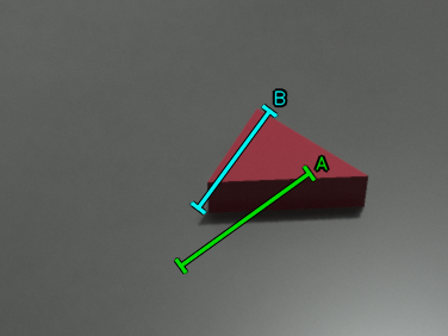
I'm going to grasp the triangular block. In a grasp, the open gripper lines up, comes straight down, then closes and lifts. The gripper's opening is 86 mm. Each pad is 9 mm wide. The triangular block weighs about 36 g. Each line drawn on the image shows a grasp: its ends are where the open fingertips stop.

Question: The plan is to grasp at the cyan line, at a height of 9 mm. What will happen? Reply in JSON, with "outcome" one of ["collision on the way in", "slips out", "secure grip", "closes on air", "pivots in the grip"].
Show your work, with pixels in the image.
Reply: Open fingertips: [198, 207] and [269, 111]
Way in: clear.
The fingers overlap it by 10 mm from their tips.
Width at the pads: 63 mm
Once gripped, the pads press on it head-on.
Weight: about 36 g
Center of mass: [276, 169], 22 mm horizontally from the middle of where it's gripped
The pads can hold that.
Answer: {"outcome": "secure grip"}
